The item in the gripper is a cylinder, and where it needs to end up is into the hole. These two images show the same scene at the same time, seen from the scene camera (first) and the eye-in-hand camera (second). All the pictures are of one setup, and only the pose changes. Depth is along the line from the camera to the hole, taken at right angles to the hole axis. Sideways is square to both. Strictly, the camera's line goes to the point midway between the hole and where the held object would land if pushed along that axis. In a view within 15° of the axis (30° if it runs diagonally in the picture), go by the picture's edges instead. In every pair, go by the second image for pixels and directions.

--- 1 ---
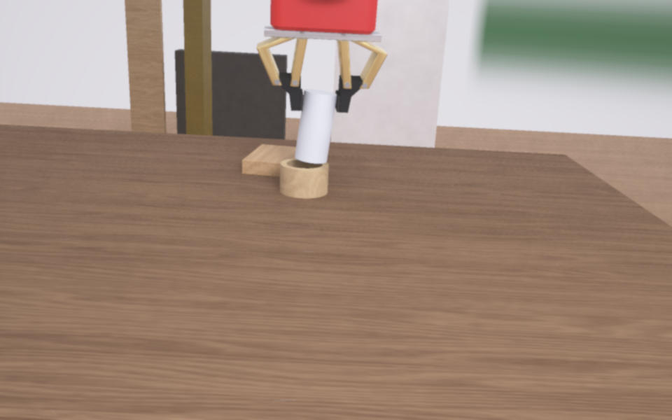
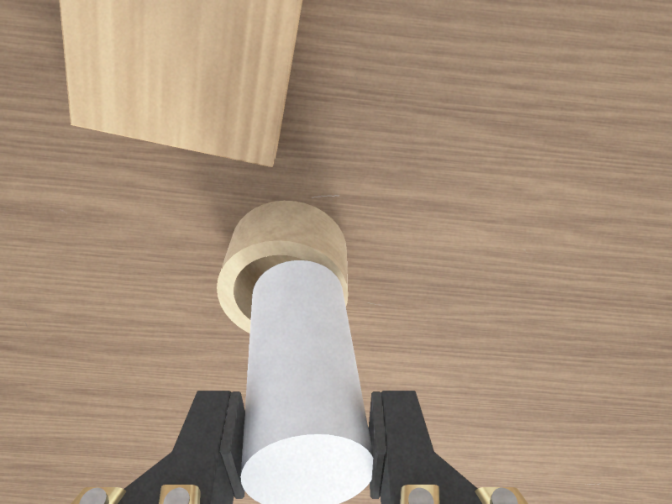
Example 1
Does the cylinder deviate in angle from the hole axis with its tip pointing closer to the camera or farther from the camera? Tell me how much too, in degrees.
1° farther
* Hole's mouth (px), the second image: [282, 295]
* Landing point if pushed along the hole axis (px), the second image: [298, 289]

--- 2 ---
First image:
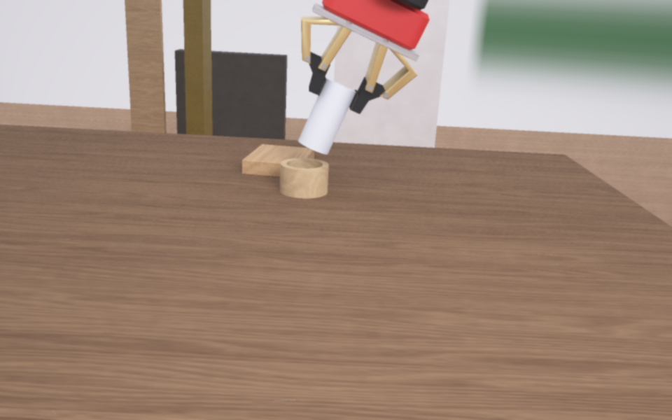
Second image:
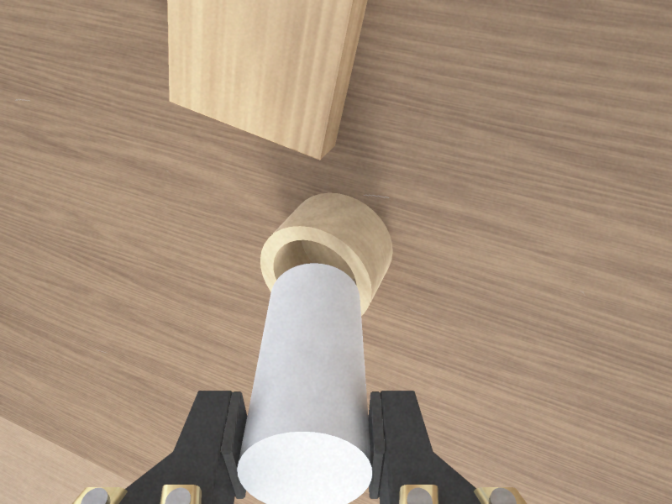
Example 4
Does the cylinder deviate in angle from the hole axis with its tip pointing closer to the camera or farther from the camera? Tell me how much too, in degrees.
13° farther
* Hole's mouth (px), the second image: [313, 279]
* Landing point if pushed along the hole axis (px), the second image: [332, 274]
